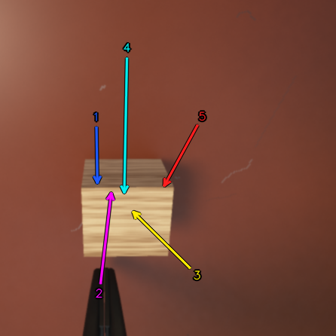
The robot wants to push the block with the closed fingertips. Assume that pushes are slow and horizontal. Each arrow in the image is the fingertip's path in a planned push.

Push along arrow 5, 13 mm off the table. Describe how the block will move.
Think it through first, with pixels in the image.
The push goes from (197, 125) to (164, 185).
In the image, it goes mostly down.
The center of mass is at (124, 205).
The push's line passes right of the center of mass.
Pushing down, right of the center of mass, turns it clockwise.
Answer: It slides, and turns clockwise by about 20° (seen from above).
